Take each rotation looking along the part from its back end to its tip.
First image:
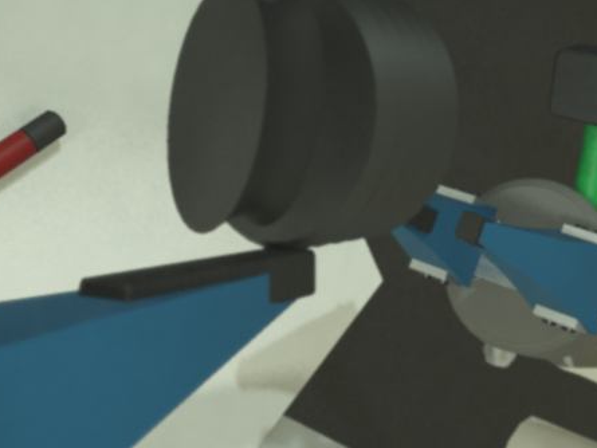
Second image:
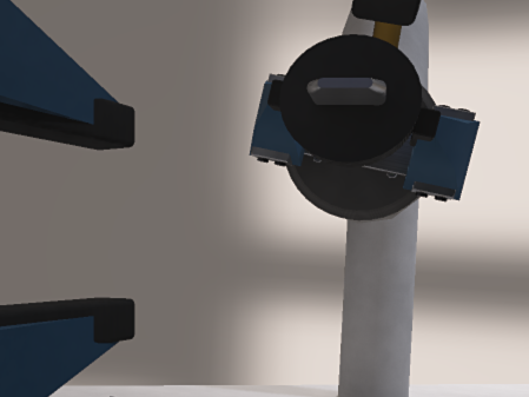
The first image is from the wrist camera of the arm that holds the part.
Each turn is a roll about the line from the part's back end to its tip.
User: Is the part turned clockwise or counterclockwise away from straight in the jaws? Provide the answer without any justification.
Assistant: Clockwise
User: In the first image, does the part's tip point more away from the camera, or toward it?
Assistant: Away
